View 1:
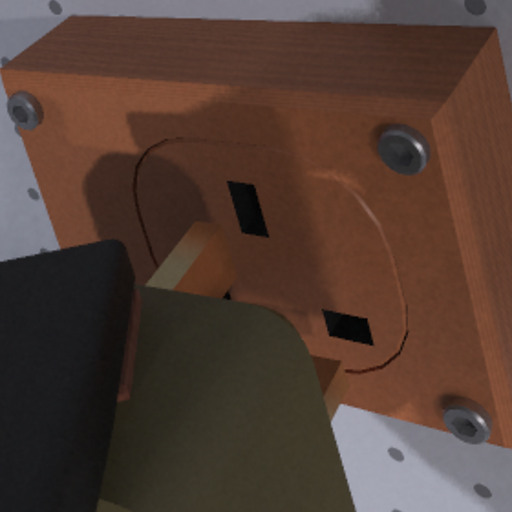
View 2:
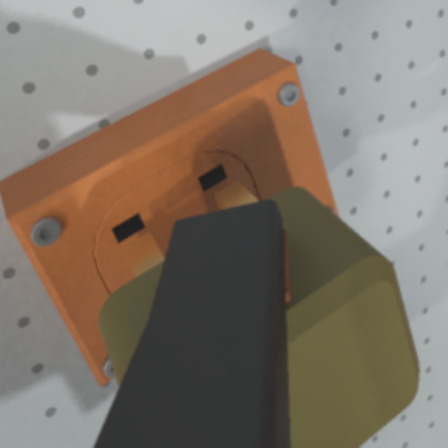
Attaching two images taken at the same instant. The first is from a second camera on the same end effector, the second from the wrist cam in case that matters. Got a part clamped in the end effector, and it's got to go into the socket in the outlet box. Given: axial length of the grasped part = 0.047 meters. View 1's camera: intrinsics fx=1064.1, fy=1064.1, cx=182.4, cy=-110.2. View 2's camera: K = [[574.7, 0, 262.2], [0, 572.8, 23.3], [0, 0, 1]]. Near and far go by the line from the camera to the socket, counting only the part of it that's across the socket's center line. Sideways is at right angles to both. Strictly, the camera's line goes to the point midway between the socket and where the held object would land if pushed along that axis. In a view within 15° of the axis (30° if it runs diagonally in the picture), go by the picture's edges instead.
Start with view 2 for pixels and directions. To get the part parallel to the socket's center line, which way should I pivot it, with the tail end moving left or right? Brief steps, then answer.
Tip at (198, 250)
30 mm back along its center line: (257, 340)
If it were straight, that would be at (265, 336)
The difference has a component of 8.6 px left
At about 5.87 px/mm, that's 8.6 / 5.87 = 1.5 mm
Its tail end leans asin(1.5 / 30) = 3° that way, so its tip points right
Final answer: right
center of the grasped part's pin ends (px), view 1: (232, 293)
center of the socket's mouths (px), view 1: (261, 255)
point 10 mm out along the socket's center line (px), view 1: (224, 303)
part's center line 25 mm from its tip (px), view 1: (131, 442)
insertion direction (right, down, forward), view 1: [0.54, -0.37, 0.76]
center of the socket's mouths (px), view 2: (185, 233)
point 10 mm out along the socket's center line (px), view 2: (202, 255)
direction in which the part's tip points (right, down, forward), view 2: [-0.46, -0.20, 0.87]
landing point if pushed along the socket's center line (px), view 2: (184, 233)
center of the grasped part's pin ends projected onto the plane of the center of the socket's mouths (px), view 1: (262, 255)
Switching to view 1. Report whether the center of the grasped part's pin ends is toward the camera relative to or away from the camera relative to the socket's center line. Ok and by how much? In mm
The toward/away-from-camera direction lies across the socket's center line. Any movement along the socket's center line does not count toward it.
toward, 0.1 mm
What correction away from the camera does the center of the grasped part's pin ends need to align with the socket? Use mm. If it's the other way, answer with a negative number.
0.1
